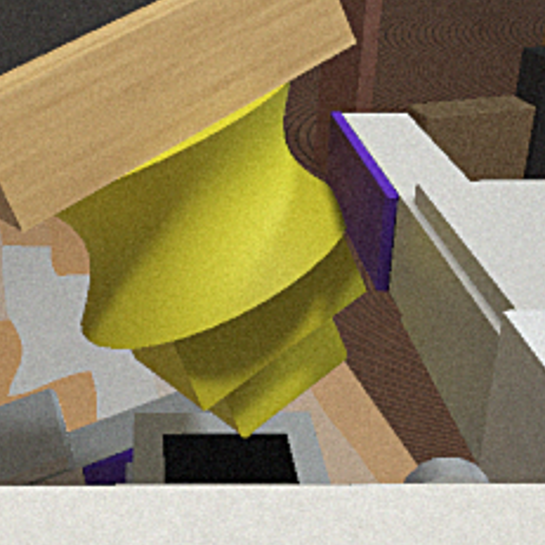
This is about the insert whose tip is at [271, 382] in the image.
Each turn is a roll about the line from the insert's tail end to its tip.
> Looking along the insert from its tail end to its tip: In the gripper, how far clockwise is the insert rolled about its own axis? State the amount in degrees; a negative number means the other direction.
-25.7
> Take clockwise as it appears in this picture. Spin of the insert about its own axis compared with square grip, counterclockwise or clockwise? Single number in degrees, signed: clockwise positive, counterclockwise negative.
-25.7
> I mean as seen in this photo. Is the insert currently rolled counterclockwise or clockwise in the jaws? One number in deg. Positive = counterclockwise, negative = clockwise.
25.7
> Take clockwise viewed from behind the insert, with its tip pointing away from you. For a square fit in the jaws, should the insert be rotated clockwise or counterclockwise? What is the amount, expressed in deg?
25.7° clockwise
